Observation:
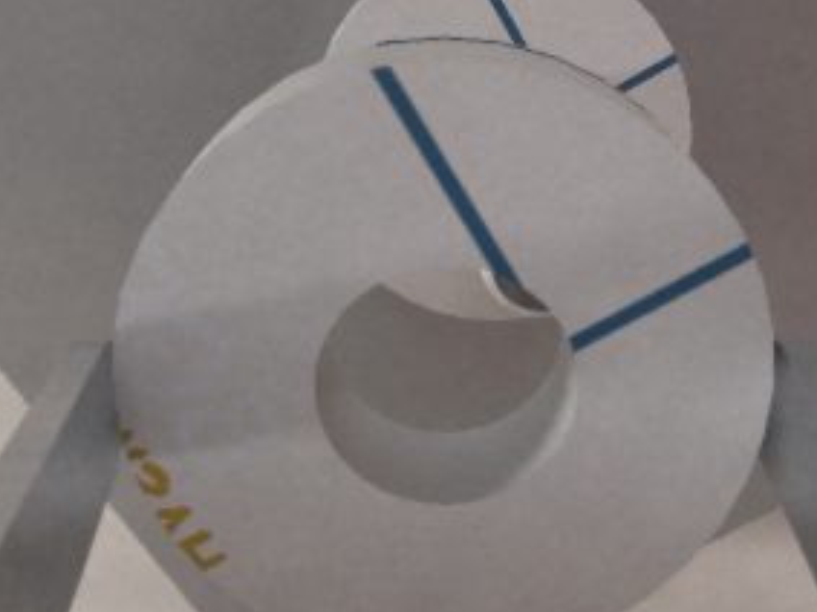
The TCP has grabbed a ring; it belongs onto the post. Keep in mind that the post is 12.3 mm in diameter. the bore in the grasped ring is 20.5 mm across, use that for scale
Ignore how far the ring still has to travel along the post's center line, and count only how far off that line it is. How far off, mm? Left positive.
10.1 mm

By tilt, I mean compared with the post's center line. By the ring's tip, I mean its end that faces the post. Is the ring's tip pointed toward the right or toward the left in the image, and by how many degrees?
Toward the right, 2°

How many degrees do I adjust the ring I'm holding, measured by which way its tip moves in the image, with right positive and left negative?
-2°
